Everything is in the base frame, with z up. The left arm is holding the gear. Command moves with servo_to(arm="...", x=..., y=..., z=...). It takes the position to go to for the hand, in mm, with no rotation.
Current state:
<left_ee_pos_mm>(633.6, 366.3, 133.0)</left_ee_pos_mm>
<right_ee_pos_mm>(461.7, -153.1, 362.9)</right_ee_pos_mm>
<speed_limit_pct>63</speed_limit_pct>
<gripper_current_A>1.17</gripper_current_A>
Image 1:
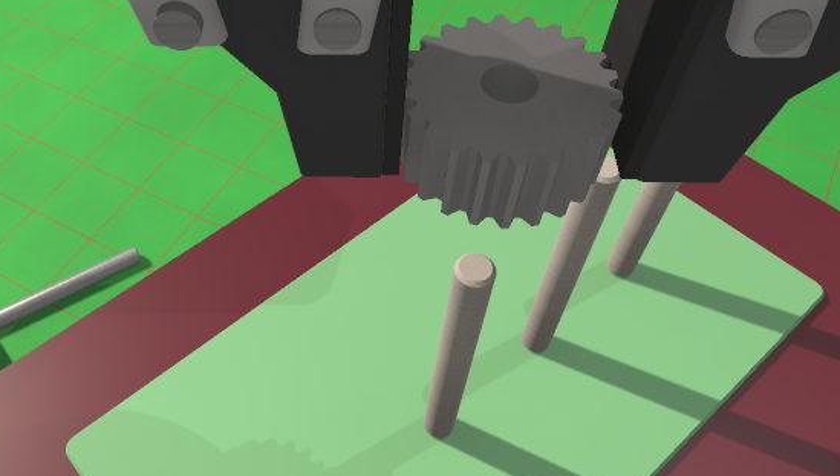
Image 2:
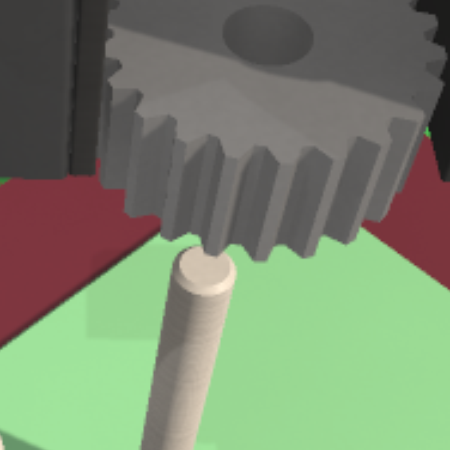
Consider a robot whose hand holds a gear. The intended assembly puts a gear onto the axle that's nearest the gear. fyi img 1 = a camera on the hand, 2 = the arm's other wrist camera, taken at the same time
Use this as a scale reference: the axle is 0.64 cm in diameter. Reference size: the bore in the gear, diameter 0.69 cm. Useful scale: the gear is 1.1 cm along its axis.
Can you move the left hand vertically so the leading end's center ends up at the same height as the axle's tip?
servo_to(arm="left", x=633.6, y=366.3, z=110.9)

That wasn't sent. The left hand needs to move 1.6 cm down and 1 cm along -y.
servo_to(arm="left", x=633.6, y=356.3, z=117.0)
